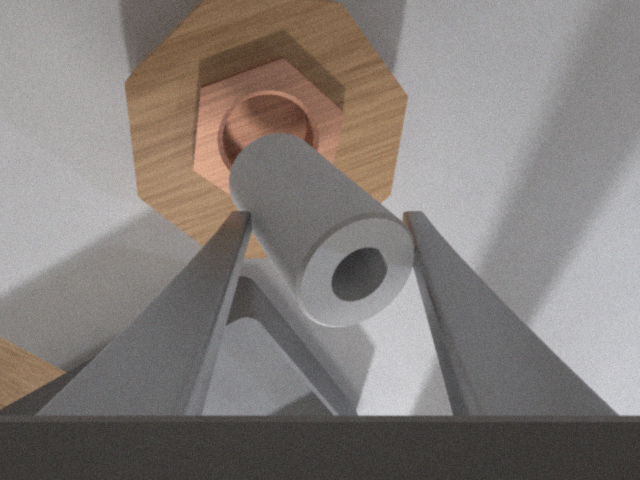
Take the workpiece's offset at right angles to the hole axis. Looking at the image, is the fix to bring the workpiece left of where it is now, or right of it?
The fix is to bring it right.

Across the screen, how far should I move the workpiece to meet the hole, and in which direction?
1.8 mm to the right

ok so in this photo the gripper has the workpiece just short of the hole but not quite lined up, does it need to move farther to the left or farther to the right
farther to the right

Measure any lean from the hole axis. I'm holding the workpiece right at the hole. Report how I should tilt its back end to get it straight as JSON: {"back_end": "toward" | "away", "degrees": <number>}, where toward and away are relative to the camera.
{"back_end": "toward", "degrees": 3}

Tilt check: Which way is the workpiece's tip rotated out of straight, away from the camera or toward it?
The tip is rotated 3° toward the camera.

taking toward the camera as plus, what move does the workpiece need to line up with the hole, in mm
+1.9 mm

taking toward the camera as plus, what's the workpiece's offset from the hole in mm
-1.9 mm

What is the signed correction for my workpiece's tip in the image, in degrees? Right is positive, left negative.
12°

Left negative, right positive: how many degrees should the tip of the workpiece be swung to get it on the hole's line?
12°
